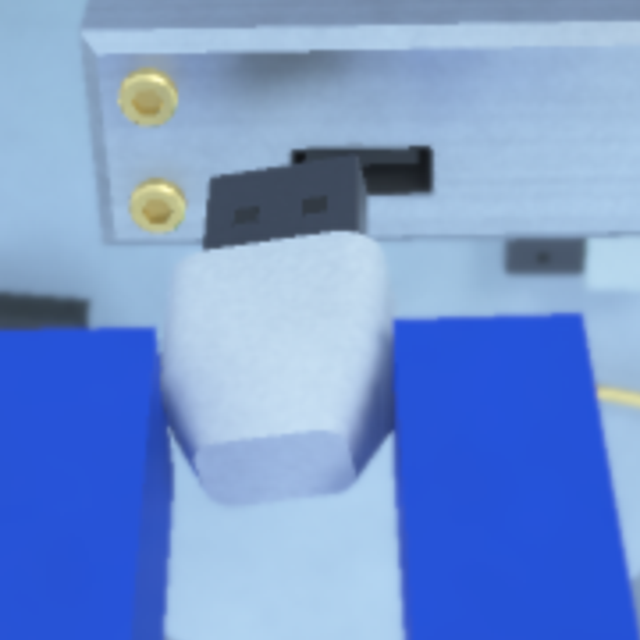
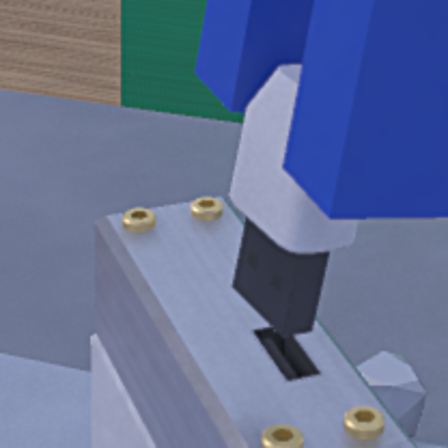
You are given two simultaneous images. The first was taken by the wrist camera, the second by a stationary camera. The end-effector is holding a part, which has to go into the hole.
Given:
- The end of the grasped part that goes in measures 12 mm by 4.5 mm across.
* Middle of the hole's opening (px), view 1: (362, 171)
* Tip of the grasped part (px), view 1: (288, 185)
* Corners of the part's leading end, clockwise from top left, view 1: (208, 175), (357, 152), (368, 195), (222, 217)
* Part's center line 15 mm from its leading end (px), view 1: (282, 315)
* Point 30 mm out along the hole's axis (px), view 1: (367, 376)
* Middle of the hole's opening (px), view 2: (286, 352)
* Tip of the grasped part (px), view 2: (271, 310)
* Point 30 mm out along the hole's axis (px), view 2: (294, 138)
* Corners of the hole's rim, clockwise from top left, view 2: (251, 330), (285, 323), (322, 374), (287, 382)
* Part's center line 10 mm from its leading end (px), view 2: (286, 236)
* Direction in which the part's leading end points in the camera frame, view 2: [-0.20, 0.94, 0.27]
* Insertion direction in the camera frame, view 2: [-0.04, 0.94, 0.33]
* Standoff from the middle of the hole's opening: 10.5 mm
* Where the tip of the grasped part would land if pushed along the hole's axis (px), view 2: (268, 384)
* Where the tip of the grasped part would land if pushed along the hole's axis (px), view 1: (291, 123)
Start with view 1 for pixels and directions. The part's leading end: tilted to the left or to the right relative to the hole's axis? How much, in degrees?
0 degrees
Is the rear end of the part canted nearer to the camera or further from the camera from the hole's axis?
Further
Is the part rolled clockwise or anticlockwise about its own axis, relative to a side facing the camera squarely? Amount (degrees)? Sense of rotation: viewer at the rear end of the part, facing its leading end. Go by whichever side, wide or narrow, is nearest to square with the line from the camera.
15 degrees anticlockwise
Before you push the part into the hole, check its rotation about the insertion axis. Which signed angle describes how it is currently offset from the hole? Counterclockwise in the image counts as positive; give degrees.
+10°
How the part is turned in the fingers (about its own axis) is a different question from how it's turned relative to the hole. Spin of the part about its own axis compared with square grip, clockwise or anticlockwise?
Anticlockwise
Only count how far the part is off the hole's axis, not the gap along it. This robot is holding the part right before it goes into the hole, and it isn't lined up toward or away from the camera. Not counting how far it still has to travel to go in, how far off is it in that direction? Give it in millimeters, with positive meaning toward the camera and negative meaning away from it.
+4.6 mm
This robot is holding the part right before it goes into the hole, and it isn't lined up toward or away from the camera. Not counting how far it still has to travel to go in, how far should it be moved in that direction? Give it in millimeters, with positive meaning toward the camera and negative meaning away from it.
-4.6 mm
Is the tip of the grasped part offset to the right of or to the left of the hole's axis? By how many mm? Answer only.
6.0 mm left
